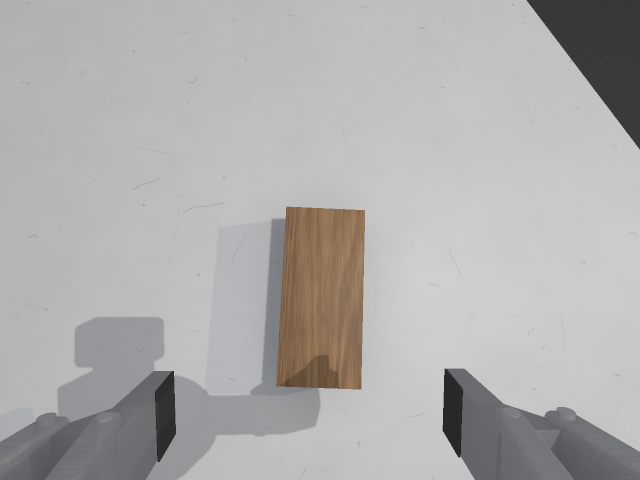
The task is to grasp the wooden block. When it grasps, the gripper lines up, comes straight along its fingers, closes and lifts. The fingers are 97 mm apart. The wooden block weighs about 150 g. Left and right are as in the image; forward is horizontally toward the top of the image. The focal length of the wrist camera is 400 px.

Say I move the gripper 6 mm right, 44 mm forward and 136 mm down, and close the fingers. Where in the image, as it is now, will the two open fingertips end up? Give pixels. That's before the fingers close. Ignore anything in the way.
(250, 293) and (386, 292)

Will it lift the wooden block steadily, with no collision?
Yes
